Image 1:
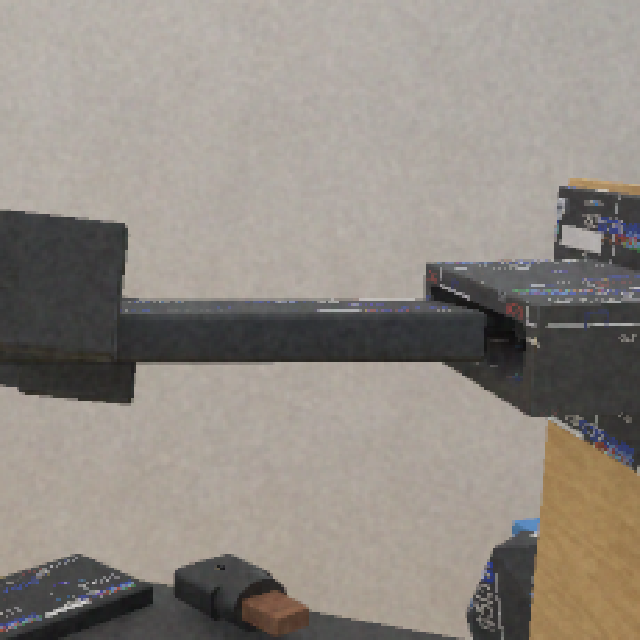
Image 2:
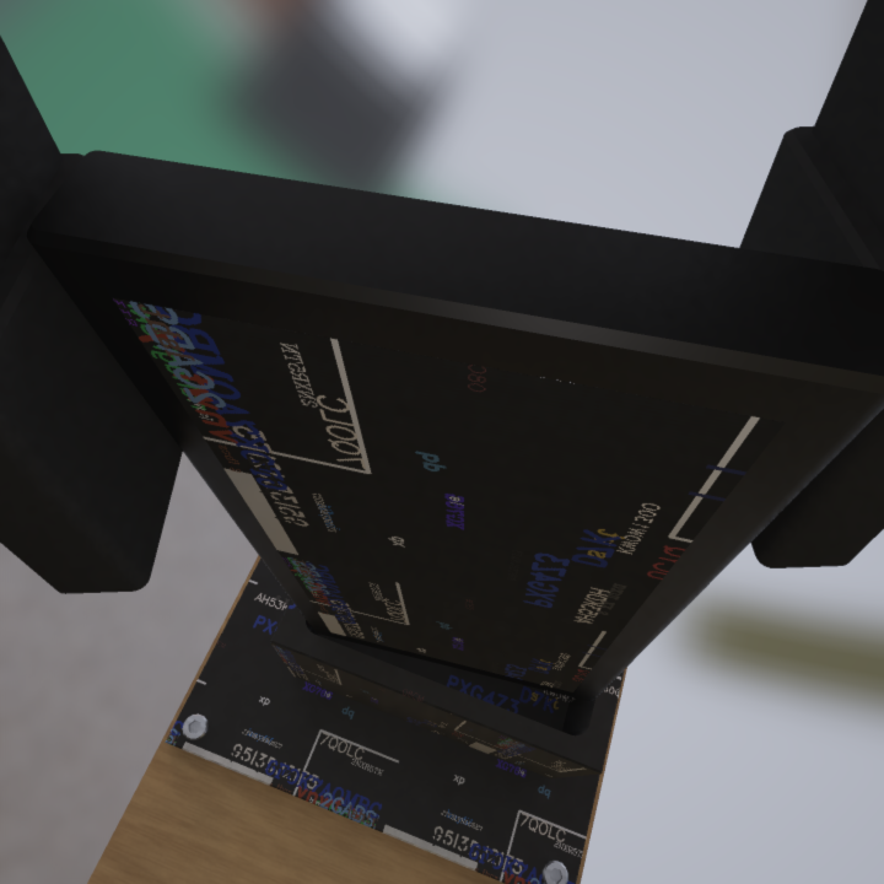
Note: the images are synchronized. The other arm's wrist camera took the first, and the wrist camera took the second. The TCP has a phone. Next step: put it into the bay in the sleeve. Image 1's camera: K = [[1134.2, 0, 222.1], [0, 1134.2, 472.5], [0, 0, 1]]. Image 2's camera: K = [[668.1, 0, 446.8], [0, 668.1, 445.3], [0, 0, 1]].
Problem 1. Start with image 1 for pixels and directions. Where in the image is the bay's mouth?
(471, 331)
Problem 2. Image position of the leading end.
(455, 326)
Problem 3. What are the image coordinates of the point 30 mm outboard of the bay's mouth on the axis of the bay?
(341, 335)
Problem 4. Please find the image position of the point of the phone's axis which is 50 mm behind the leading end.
(232, 327)
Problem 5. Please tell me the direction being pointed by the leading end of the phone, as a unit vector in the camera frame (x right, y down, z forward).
[1.00, -0.01, 0.03]
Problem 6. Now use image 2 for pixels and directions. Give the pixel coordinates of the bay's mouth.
(451, 651)
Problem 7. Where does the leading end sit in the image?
(455, 642)
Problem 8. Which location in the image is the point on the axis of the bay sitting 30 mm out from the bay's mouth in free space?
(469, 616)
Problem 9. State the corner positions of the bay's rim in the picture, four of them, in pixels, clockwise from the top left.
(328, 568), (601, 673), (585, 740), (300, 628)
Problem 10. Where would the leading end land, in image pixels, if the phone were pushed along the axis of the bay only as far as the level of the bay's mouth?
(453, 646)
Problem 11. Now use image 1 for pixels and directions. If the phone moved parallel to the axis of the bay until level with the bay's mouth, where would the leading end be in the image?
(471, 326)
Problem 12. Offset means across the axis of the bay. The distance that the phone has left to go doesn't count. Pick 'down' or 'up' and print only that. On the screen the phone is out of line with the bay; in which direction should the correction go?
down
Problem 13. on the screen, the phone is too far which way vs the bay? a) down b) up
b
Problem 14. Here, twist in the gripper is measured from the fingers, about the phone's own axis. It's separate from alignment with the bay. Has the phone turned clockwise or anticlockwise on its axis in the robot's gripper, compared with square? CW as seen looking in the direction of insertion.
Clockwise
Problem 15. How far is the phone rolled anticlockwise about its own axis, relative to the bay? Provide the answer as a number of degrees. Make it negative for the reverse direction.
5.9
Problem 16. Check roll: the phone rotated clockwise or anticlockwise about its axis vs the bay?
Anticlockwise
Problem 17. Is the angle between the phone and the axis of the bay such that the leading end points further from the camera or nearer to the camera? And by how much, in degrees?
Nearer, 6.7°
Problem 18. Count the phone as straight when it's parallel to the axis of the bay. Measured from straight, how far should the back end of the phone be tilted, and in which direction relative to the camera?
6.7°, toward the camera
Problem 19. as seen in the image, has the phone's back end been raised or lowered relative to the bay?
it's been raised.
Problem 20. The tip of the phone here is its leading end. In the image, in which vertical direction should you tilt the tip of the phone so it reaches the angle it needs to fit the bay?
Up
